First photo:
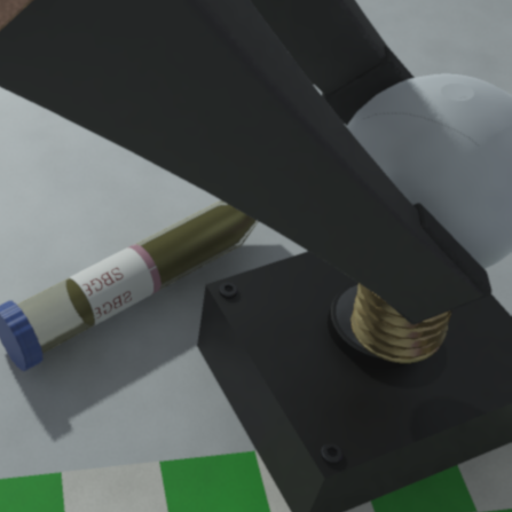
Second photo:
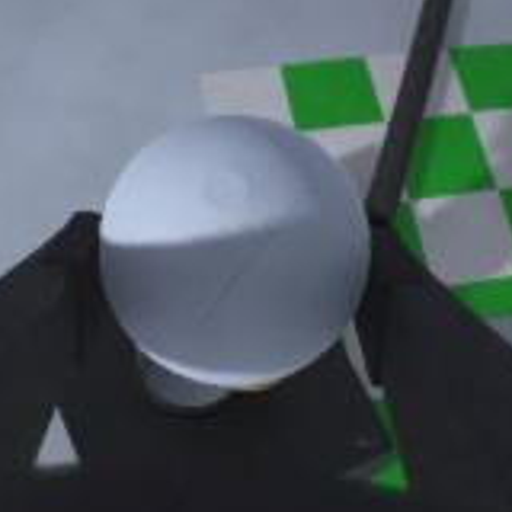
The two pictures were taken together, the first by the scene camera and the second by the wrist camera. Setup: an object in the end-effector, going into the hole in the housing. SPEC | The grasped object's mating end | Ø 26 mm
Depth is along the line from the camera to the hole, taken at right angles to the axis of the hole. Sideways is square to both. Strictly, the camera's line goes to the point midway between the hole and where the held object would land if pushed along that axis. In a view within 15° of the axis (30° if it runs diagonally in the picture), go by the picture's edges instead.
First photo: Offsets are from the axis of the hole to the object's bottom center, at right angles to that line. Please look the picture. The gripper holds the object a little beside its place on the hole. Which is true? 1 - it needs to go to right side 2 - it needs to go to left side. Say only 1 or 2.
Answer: 2
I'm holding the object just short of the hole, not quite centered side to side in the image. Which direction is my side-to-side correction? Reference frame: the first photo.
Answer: Leftward.
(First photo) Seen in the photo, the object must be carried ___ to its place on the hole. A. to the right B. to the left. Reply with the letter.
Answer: B
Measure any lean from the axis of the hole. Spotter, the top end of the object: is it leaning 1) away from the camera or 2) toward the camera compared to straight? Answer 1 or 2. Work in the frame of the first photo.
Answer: 1
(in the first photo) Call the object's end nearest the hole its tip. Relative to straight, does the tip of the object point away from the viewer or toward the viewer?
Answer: toward
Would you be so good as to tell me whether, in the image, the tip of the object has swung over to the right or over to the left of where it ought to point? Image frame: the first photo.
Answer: It has swung 6° over to the right.
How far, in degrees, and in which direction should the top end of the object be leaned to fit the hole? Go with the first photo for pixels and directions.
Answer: 6° to the right
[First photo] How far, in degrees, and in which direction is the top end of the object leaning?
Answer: 6° to the left
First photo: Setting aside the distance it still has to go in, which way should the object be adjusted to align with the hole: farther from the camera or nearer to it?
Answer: Farther
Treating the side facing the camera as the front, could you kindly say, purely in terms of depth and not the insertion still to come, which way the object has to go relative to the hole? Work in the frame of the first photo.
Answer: Toward the back
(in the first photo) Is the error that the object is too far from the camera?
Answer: No
